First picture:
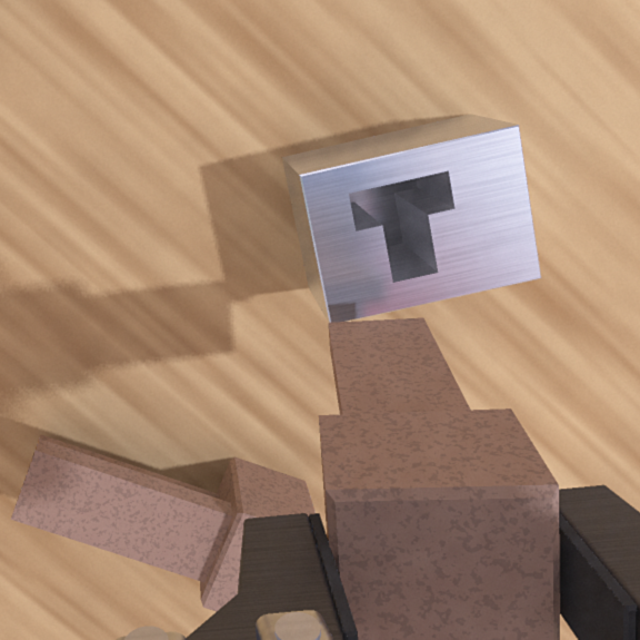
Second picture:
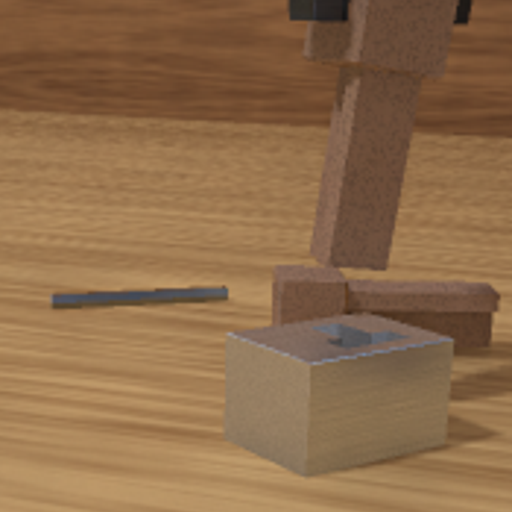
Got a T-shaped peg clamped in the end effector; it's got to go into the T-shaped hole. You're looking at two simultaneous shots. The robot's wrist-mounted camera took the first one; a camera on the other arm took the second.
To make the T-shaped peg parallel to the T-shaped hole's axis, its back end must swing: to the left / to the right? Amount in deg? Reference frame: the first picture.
8° right
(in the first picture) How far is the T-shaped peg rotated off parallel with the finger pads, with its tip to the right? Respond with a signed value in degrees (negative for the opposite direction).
8
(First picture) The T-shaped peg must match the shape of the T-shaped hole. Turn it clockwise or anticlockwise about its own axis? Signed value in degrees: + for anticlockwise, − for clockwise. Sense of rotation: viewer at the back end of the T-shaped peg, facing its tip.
7
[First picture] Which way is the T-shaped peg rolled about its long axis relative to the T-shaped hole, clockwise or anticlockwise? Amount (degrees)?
7° clockwise
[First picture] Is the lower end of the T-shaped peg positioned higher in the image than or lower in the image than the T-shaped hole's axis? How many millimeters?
25 mm lower
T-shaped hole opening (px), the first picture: (407, 230)
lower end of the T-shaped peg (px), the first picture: (377, 364)
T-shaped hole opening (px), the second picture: (350, 334)
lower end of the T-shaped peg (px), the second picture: (338, 262)
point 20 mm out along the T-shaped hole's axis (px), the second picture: (355, 254)
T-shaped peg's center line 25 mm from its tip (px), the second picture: (354, 166)
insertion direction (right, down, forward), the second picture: [-0.02, 0.93, 0.37]
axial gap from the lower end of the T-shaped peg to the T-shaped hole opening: 13 mm
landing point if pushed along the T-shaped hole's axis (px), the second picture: (335, 310)
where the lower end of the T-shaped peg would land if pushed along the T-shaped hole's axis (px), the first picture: (362, 341)
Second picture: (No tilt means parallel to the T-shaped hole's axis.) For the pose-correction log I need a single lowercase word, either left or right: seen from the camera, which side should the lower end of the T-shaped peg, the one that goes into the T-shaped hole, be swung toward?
right
